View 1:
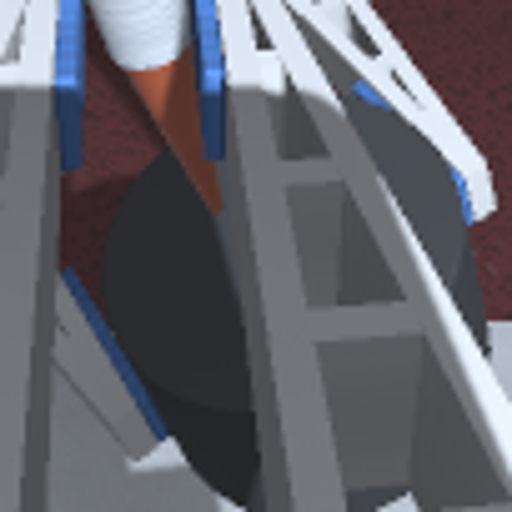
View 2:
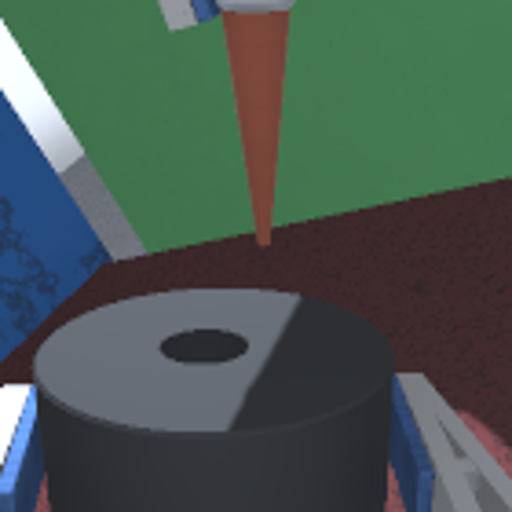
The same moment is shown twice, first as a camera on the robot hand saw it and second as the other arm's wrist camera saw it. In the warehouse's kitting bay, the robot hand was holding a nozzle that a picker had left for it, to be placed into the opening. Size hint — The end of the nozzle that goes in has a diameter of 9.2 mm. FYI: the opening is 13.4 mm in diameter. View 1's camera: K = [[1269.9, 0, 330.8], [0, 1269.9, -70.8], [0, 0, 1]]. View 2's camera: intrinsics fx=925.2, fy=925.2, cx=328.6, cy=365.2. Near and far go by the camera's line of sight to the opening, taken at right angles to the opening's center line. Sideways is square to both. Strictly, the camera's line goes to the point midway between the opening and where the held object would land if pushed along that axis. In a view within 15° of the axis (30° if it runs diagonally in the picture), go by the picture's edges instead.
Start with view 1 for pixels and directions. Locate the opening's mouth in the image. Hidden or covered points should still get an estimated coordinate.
(292, 229)
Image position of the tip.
(216, 208)
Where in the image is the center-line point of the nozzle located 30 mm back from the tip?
(158, 53)
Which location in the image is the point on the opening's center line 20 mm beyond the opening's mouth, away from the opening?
(260, 142)
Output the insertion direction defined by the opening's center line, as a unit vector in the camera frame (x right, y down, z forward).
[0.19, 0.73, 0.65]
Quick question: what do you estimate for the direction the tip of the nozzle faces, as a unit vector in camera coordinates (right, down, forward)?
[0.17, 0.75, 0.64]
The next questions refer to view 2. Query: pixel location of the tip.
(263, 244)
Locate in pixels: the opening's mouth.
(204, 346)
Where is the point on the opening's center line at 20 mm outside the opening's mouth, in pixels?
(199, 216)
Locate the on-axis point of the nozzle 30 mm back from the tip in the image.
(256, 25)
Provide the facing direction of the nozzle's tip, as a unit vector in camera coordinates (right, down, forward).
[0.00, 0.91, 0.42]
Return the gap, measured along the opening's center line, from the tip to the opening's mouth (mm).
15.3 mm
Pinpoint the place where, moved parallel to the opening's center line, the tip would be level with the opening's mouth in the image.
(264, 340)
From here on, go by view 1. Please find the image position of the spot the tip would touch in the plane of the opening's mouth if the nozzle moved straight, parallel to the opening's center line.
(244, 272)
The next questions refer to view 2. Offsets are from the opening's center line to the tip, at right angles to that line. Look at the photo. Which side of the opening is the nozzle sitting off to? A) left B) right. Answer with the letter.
B
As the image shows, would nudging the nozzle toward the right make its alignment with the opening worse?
Yes
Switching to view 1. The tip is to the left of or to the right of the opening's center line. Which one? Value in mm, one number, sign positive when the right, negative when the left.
-8.5
